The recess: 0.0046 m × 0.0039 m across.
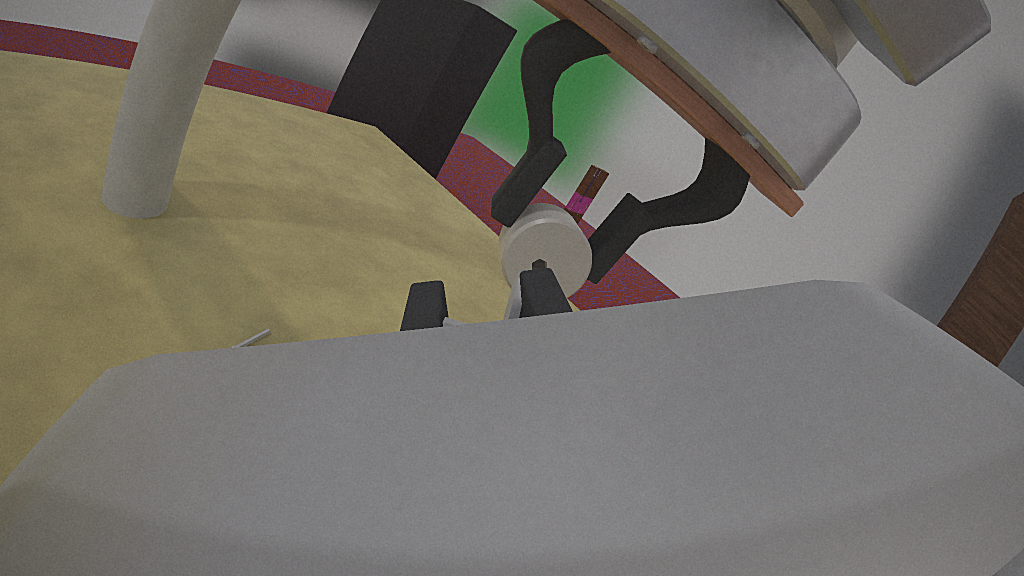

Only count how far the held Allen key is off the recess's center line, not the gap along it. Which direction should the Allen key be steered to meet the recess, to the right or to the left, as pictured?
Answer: It should be steered to the right.
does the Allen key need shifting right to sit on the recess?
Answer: yes
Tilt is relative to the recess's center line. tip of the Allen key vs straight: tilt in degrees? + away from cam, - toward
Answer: +5°
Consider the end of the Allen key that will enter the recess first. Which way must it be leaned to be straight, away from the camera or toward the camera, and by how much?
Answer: Toward the camera, 5°
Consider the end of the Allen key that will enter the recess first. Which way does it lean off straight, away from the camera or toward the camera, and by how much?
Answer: Away from the camera, 5°
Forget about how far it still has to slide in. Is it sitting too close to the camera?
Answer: Yes
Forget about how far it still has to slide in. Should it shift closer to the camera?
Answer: No
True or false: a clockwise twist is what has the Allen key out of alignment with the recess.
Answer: False
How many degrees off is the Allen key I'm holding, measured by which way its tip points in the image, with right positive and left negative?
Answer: 9°
